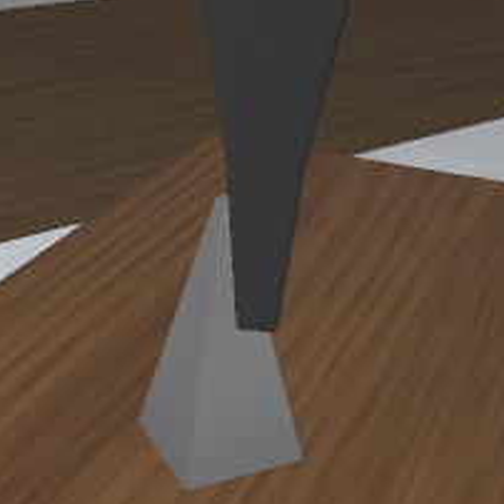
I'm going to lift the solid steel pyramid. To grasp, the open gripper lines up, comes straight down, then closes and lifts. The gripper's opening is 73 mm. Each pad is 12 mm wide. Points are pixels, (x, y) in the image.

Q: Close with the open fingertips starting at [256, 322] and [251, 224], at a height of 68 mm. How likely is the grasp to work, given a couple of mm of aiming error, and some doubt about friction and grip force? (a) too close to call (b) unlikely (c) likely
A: a
